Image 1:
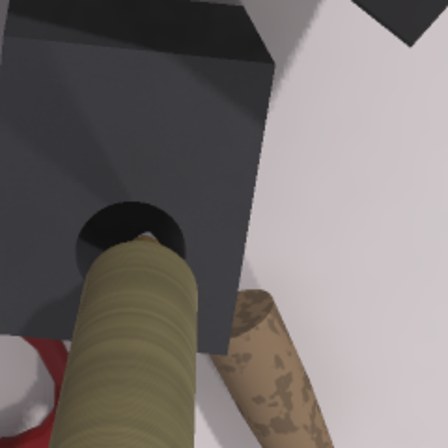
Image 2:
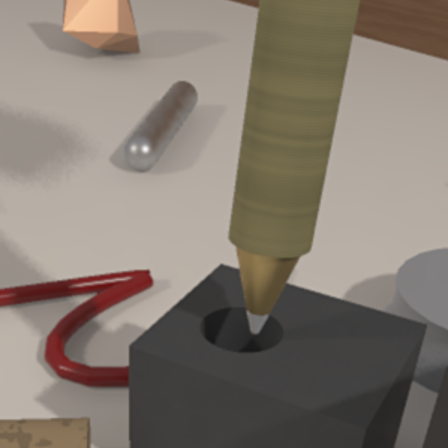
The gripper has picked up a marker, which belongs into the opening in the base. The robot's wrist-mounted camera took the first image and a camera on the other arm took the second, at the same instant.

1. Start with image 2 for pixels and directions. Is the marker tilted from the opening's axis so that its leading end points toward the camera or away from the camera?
Toward
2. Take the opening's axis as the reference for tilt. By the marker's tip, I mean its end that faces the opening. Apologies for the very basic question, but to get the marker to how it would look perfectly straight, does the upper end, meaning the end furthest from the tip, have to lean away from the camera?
No
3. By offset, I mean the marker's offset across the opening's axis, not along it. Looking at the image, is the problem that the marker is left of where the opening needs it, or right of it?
It's right of it.
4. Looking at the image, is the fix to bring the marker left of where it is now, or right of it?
The fix is to bring it left.
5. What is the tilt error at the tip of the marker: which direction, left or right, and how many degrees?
Left, 2.7°
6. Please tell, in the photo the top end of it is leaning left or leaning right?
right
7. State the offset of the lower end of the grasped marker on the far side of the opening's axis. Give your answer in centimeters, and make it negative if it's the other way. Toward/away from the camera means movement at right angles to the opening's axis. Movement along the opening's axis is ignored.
-0.37
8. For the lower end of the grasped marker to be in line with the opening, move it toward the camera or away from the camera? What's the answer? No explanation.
Away
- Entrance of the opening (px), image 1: (130,252)
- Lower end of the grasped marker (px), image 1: (147,236)
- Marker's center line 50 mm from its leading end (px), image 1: (128,391)
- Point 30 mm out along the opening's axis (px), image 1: (140,340)
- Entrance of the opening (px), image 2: (241,329)
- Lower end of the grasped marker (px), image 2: (254,331)
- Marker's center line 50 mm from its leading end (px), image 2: (293,97)
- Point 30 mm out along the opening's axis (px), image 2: (254,205)
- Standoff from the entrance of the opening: 0.19 cm
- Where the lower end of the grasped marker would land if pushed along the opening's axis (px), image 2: (254,339)
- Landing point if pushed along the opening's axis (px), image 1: (146,231)
